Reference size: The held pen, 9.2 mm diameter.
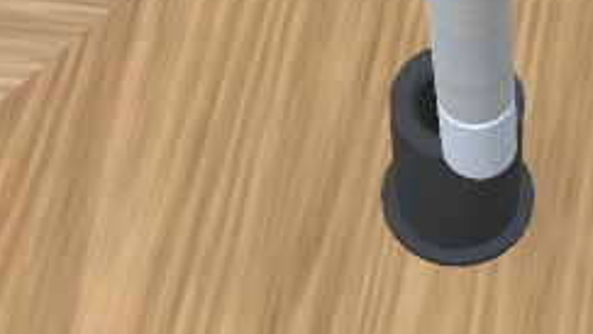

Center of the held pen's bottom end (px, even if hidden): (479, 149)
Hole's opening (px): (456, 100)
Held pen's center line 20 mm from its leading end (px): (474, 68)
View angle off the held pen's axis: 27°

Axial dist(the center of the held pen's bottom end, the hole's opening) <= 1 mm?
Yes
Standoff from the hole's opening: 0.000 m
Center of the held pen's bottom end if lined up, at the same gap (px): (456, 98)
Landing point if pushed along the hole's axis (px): (479, 150)
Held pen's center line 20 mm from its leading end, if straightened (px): (480, 63)

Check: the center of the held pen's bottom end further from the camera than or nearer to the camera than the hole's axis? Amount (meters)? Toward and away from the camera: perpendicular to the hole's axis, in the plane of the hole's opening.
0.007 m nearer

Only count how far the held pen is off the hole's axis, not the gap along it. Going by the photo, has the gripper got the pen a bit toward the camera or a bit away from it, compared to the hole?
A bit toward the camera, 7 mm.

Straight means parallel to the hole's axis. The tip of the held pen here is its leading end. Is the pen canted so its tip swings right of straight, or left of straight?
Right

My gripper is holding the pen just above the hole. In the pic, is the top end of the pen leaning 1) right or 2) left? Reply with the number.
2

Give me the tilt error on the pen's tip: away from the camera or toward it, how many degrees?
Away from the camera, 2°

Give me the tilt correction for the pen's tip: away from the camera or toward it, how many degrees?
Toward the camera, 2°
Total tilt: 3°
